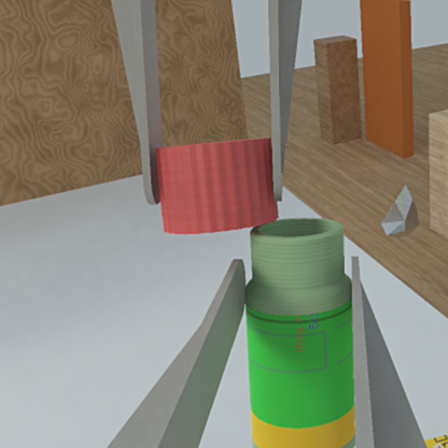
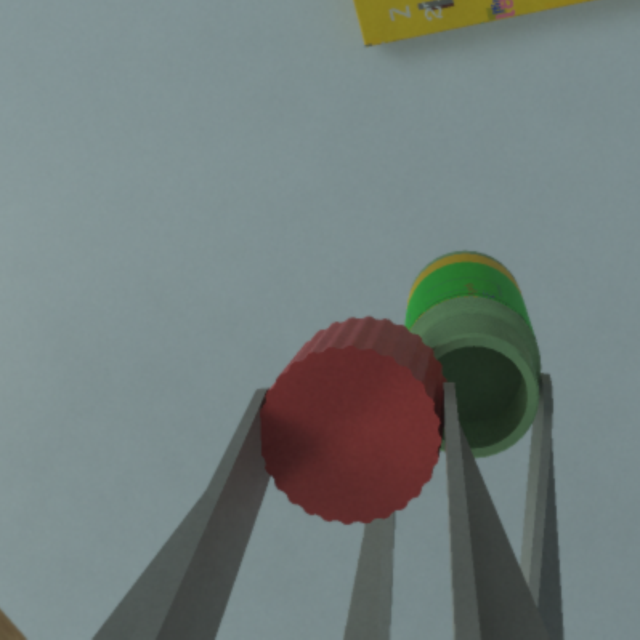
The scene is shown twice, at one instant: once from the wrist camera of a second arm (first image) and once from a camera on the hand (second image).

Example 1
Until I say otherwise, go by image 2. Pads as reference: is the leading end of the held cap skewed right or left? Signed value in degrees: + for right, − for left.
+4

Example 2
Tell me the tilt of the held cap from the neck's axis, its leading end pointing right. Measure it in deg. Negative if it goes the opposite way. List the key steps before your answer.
Leading end at (367, 395)
20 mm back along its center line: (351, 429)
If it were straight, that would be at (358, 437)
The difference has a component of 7.2 px left
At about 5.61 px/mm, that's 7.2 / 5.61 = 1.3 mm
Its back end leans asin(1.3 / 20) = 4° that way, so its leading end points right
=> +4

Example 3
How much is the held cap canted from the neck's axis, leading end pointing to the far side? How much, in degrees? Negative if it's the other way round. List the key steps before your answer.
If it were straight, the held cap would be seen about 22° from end-on
It's seen about 19° from end-on
Its back end leans 22 - 19 = 3° to the near side, so its leading end points to the far side
=> +3

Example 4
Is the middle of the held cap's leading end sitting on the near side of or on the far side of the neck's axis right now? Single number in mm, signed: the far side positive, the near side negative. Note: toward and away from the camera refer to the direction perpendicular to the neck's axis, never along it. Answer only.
0.0

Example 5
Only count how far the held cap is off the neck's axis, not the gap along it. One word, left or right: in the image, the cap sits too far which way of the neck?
left

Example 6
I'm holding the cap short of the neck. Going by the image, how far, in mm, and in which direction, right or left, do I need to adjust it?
21.3 mm, right
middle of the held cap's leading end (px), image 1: (222, 223)
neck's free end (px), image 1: (296, 227)
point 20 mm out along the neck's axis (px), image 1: (294, 158)
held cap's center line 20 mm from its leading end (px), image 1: (215, 154)
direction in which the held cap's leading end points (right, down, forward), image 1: [0.09, 0.99, 0.05]
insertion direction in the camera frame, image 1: [0.02, 0.99, 0.12]
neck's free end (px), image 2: (473, 397)
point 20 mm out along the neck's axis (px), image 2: (477, 439)
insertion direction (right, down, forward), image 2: [-0.01, -0.18, 0.98]
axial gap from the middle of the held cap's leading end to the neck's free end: 1.7 mm
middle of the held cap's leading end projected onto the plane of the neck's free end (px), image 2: (367, 392)
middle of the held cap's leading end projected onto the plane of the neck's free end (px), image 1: (222, 229)

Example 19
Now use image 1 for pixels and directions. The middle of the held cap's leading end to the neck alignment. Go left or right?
right
